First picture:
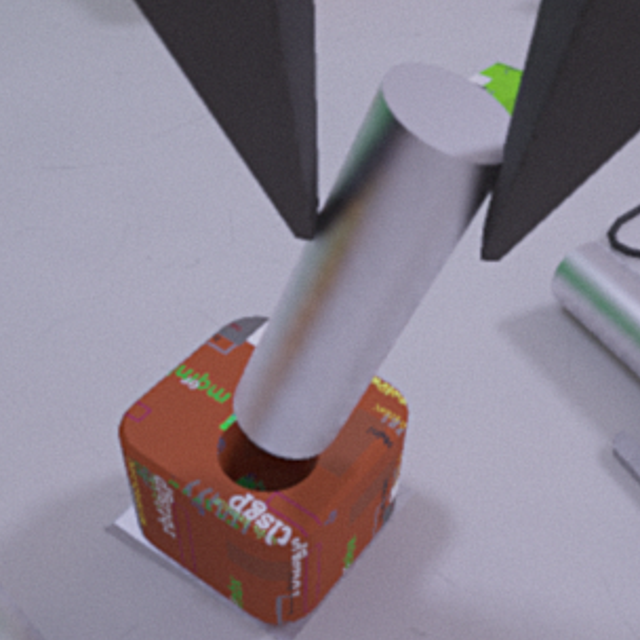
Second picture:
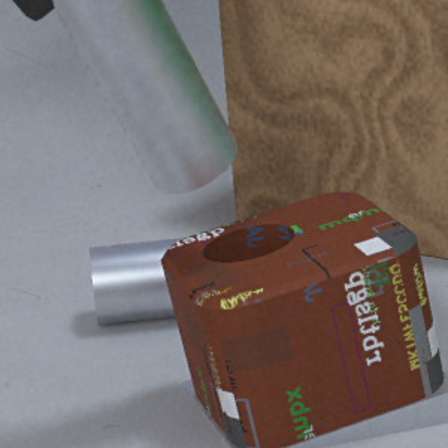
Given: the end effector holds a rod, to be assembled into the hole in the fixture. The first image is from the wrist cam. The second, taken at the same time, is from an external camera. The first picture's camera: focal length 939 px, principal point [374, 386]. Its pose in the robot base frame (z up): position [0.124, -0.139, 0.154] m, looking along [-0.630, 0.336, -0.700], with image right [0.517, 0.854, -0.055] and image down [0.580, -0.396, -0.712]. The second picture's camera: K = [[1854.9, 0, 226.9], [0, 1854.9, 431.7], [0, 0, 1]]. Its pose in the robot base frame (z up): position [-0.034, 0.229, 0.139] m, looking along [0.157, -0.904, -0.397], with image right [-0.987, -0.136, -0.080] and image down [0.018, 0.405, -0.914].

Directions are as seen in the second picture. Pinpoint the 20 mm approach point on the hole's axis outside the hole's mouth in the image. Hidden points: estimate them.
[225, 143]

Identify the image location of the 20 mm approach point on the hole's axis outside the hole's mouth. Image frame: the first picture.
[266, 374]

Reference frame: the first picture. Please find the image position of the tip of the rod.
[286, 411]

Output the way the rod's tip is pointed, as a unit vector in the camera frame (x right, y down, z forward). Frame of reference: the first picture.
[-0.38, 0.60, 0.70]

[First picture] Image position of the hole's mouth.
[268, 449]

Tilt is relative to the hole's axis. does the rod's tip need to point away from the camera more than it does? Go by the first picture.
no

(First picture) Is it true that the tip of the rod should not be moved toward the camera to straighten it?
No

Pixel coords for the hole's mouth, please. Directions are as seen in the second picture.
[248, 243]

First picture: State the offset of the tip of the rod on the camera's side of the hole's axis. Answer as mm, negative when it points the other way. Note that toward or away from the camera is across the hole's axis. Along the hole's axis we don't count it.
5.5

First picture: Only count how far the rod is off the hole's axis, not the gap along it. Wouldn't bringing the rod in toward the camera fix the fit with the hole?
No

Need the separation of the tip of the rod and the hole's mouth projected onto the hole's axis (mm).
17.3 mm

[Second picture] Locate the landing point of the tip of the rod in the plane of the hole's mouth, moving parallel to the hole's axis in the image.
[216, 249]

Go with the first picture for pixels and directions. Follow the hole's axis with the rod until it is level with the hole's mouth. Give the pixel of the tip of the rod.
[286, 475]

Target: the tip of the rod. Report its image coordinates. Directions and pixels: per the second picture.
[195, 163]

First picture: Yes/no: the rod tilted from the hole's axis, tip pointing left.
Yes

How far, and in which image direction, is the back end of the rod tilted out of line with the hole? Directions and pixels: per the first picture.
19° to the right

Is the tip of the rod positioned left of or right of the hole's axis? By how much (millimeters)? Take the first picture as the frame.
Right, 3.1 mm

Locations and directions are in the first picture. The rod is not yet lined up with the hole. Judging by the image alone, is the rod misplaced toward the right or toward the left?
Toward the right

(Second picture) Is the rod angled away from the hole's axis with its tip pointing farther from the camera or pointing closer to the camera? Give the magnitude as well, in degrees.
Farther, 14°

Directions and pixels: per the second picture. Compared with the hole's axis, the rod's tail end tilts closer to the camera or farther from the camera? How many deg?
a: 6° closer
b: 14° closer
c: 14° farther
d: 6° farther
b
